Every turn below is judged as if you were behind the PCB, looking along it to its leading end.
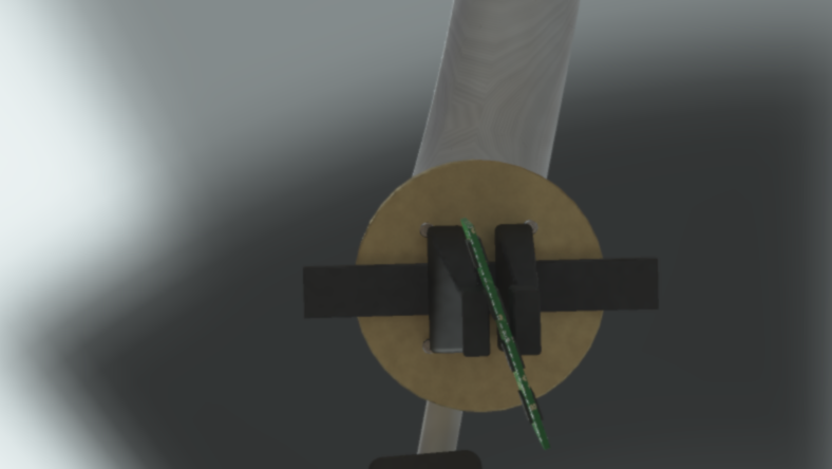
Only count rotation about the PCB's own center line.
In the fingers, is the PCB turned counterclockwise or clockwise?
clockwise
